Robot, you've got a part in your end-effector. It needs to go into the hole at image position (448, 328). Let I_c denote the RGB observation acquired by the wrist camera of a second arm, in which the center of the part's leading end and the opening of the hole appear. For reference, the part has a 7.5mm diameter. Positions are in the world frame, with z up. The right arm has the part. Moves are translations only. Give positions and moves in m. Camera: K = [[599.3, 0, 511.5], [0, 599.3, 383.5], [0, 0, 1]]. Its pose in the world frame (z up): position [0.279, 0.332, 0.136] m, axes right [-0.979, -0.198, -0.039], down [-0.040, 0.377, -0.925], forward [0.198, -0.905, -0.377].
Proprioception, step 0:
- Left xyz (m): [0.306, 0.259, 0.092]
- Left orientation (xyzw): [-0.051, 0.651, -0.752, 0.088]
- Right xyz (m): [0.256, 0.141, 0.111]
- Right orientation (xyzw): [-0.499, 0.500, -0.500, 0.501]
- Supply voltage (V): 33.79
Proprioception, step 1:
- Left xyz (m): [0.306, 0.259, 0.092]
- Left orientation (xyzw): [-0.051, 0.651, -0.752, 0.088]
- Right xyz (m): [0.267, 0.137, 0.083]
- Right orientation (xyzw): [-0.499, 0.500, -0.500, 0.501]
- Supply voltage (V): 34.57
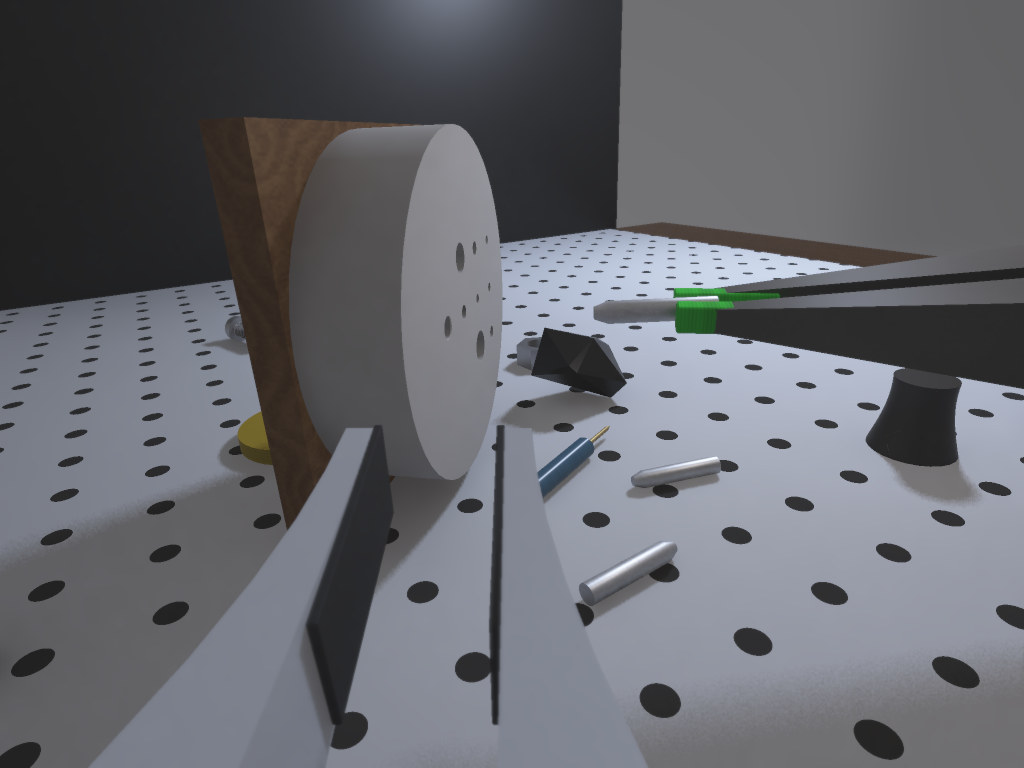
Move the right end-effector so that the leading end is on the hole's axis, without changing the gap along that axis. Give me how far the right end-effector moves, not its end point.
[0.000, -0.008, -0.009]
